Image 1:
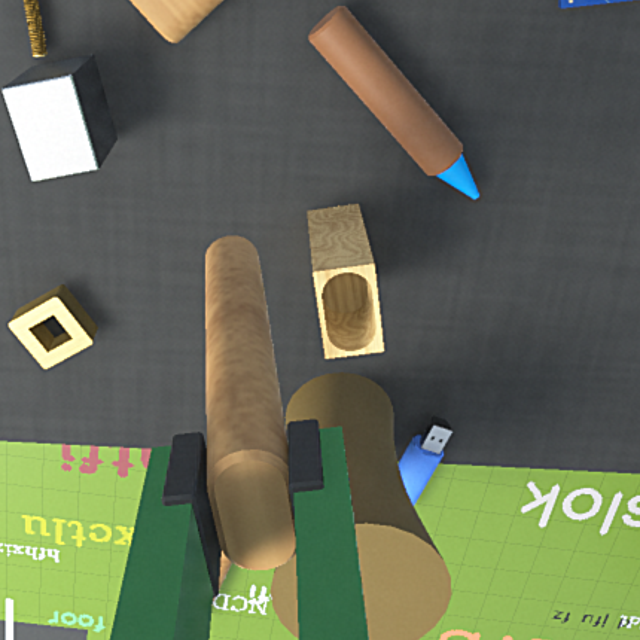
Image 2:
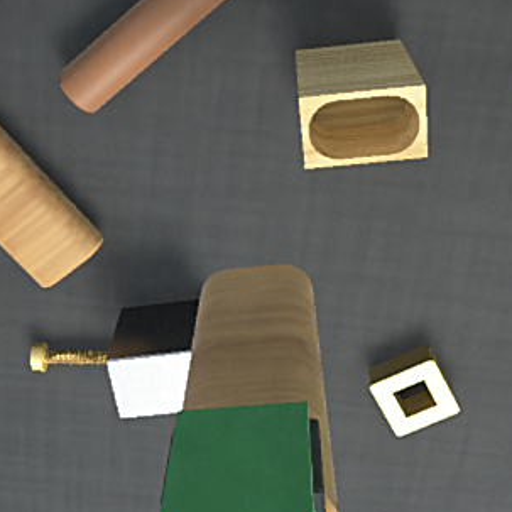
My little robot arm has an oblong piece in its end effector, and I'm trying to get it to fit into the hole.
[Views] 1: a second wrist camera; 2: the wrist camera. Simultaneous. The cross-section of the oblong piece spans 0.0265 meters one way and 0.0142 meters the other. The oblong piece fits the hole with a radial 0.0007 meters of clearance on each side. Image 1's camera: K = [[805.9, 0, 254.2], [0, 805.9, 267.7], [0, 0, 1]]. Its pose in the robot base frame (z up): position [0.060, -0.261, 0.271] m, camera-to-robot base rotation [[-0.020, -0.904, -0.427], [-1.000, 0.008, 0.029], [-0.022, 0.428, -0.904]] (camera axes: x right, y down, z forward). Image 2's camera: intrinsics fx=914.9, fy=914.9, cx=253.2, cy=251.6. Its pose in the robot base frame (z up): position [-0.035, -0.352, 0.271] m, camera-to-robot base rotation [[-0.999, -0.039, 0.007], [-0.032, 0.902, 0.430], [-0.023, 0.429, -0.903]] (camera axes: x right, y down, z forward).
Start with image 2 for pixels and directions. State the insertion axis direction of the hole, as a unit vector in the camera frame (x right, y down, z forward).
[0.02, -0.43, 0.90]

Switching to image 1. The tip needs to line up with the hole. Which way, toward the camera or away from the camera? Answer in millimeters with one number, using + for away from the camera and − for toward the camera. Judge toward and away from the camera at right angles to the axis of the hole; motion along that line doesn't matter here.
26.6

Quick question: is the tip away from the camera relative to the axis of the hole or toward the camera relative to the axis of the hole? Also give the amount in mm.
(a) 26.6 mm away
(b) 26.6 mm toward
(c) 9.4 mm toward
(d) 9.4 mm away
b

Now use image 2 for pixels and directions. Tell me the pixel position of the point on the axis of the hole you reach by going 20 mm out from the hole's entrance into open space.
[371, 154]

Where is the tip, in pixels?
[257, 292]

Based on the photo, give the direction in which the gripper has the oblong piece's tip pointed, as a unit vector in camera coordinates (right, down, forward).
[0.02, -0.35, 0.93]

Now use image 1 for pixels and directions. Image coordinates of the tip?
[235, 279]

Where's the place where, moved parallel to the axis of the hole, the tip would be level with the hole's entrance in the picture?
[239, 239]

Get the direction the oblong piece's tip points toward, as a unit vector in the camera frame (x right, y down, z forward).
[-0.06, -0.43, 0.90]

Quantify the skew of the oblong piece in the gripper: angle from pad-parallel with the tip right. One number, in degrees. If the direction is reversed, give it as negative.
-5

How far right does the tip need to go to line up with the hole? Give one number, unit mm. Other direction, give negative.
32.0

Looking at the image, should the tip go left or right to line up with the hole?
Right

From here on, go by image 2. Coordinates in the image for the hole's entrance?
[364, 127]

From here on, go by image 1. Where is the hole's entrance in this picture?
[349, 312]

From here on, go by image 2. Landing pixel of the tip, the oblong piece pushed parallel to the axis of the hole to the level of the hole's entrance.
[259, 244]

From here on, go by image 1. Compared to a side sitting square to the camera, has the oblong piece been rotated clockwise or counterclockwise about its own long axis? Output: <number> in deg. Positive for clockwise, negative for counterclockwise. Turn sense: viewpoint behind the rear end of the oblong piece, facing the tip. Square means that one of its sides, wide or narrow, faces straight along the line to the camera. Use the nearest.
-5

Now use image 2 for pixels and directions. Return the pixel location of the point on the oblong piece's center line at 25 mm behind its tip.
[255, 338]

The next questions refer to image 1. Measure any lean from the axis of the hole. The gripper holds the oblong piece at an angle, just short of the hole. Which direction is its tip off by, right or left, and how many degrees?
Left, 5 degrees

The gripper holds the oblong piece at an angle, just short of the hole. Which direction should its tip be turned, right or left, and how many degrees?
Right, 5 degrees

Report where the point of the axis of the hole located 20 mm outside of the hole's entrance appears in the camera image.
[355, 346]

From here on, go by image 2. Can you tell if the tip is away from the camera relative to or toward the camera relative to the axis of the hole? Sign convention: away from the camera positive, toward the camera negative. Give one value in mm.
29.4

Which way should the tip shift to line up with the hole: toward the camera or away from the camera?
Toward

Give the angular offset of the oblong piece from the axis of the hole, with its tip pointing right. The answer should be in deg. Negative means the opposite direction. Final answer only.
-1

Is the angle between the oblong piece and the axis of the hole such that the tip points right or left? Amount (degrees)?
1 degree left
